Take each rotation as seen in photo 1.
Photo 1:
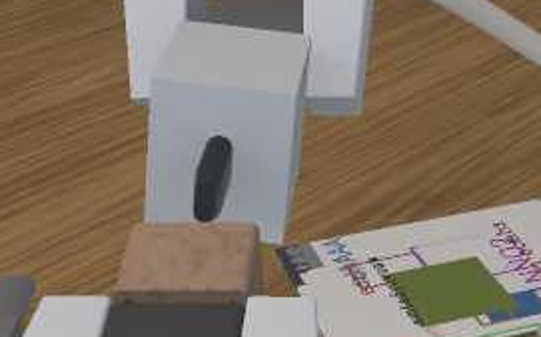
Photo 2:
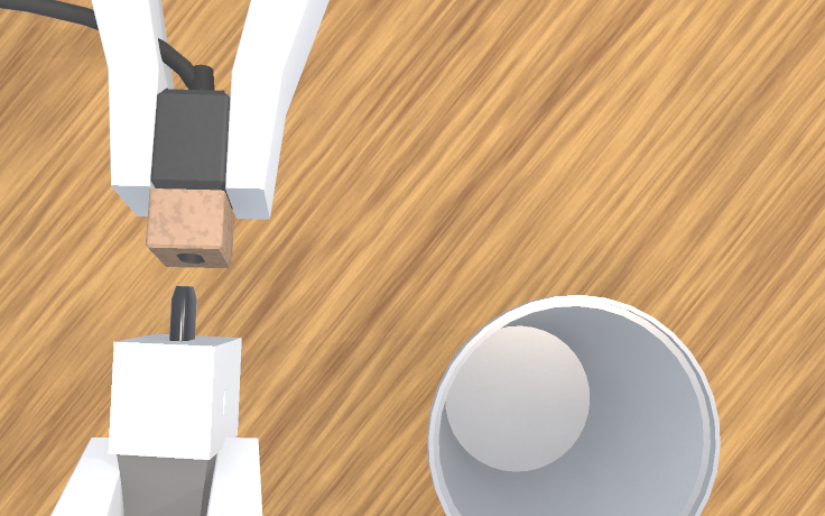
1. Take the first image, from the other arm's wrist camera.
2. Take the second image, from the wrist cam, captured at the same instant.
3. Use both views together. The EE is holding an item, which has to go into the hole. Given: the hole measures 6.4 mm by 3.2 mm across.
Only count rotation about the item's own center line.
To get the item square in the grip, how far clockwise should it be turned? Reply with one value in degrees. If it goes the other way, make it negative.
-7

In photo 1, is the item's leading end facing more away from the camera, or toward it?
toward
